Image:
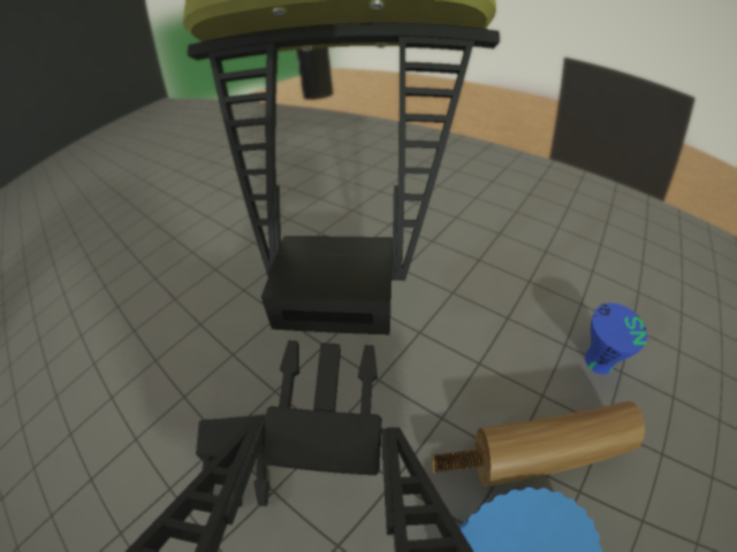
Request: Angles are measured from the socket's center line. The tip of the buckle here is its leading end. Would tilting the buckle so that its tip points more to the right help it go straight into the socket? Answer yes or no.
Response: yes
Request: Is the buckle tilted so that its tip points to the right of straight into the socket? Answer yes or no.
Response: no
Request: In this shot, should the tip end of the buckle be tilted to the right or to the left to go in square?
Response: It should be tilted to the right.
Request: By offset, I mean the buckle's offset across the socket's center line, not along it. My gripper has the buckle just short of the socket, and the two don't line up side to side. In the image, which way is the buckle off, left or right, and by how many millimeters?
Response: Right, 3.2 mm
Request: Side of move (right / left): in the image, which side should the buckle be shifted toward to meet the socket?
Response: Left
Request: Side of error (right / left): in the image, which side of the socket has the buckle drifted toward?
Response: Right
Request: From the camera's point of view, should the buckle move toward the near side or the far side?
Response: Toward the far side.
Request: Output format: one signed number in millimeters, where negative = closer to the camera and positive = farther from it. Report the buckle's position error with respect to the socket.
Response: -1.5
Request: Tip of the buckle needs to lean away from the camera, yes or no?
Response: Yes
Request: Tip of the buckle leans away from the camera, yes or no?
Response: No
